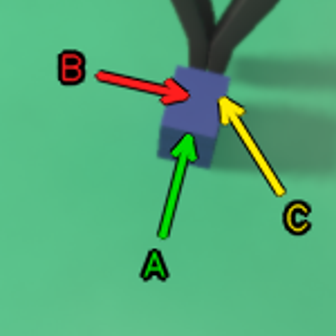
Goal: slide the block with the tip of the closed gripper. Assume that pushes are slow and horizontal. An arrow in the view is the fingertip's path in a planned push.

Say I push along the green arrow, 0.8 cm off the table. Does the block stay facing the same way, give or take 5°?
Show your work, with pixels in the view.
The push goes from (162, 235) to (188, 138).
In the view, it goes mostly up.
The center of mass is at (193, 117). Projected to the push's height, it's at (192, 124).
The push's line passes through the center of mass.
Pushing up, through the center of mass, slides it with almost no turn.
Answer: Yes.
